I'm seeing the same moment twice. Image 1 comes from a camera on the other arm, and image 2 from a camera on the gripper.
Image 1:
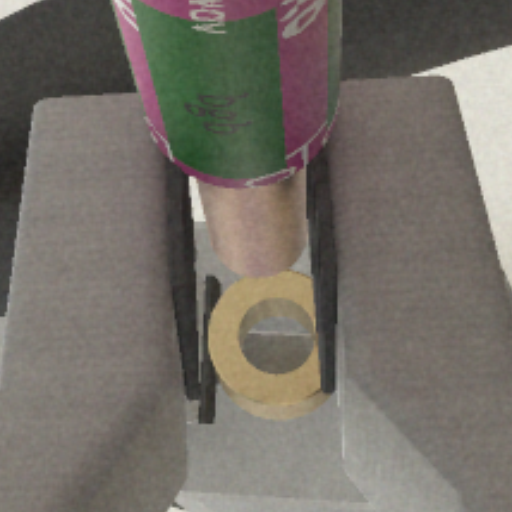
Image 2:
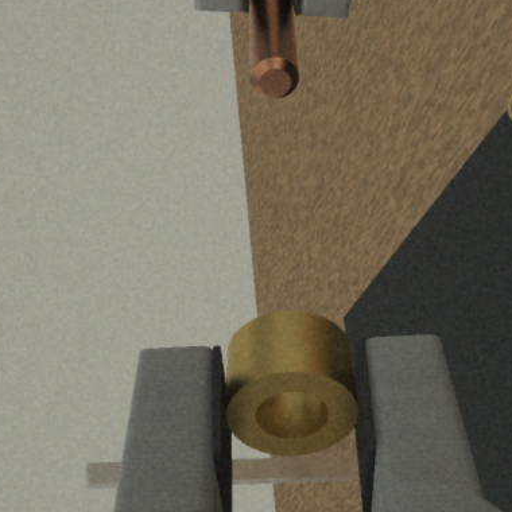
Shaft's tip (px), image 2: (275, 82)
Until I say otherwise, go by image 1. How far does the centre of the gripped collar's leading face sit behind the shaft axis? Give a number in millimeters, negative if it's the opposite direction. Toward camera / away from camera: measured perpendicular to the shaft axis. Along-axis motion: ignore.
+3.6
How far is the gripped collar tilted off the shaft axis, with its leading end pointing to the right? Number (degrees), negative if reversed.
0
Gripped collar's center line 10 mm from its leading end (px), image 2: (291, 410)
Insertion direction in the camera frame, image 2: [0.00, -0.67, 0.74]
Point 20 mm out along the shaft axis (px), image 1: (266, 284)
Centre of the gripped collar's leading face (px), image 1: (276, 335)
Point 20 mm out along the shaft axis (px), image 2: (278, 147)
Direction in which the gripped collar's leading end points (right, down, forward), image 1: [-0.08, -0.39, -0.92]
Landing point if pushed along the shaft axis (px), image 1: (259, 193)
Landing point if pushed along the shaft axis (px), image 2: (275, 99)
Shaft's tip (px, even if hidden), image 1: (259, 233)
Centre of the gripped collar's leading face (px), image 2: (288, 353)
